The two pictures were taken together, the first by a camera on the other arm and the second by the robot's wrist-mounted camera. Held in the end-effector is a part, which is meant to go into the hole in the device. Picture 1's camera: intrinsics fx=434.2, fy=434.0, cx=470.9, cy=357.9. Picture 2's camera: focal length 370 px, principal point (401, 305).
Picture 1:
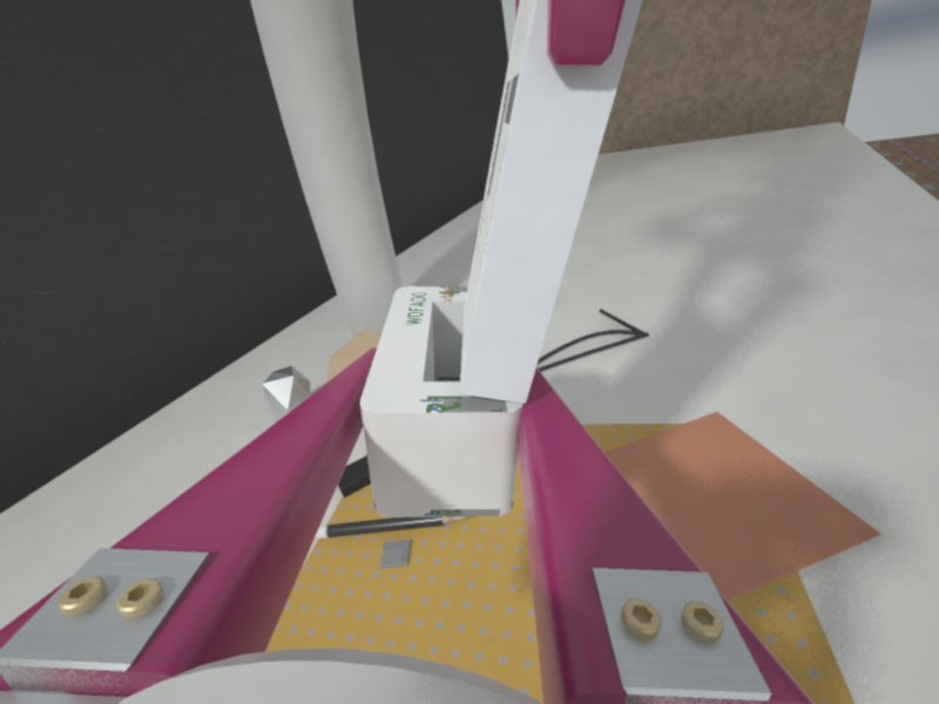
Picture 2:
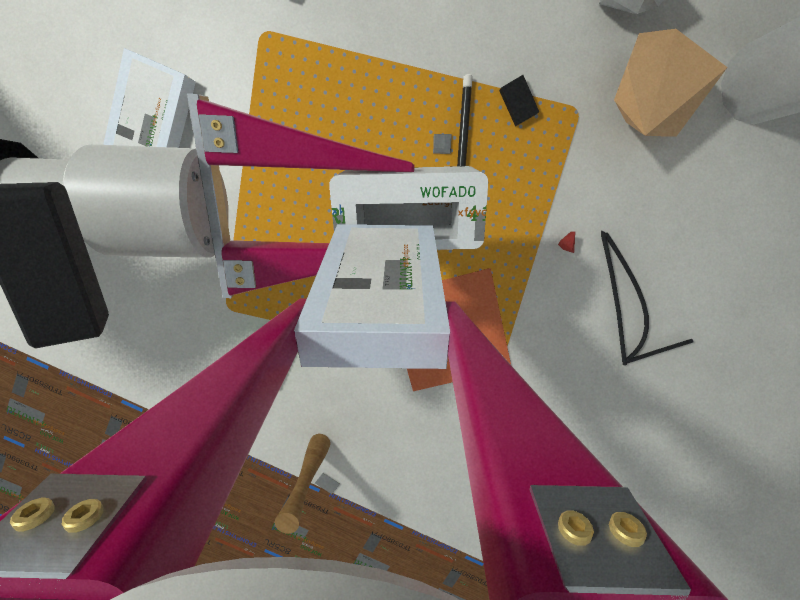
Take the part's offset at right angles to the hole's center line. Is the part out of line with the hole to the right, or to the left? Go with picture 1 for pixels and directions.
right
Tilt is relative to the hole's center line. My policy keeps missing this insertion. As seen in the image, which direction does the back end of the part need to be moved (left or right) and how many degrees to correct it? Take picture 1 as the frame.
Left, 9 degrees
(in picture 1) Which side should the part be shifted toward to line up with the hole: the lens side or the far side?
the far side
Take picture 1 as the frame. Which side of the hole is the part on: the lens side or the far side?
the lens side
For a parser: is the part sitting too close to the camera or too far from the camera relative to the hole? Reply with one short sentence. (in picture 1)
It is too close to the camera.
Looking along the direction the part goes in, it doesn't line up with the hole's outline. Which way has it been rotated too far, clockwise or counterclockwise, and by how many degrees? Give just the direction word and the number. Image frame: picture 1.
clockwise 2
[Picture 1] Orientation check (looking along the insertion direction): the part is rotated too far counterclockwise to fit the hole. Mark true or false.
False
